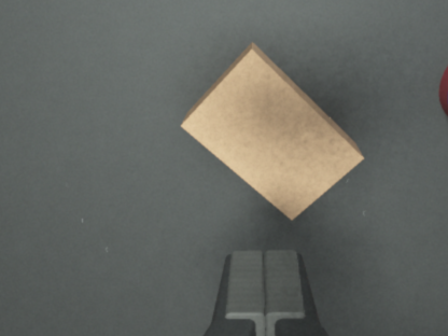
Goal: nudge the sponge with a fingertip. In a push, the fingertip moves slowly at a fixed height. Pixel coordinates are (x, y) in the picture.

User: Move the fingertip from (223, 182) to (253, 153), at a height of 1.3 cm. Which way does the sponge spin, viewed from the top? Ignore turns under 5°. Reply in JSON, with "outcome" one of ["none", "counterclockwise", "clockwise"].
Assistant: {"outcome": "none"}
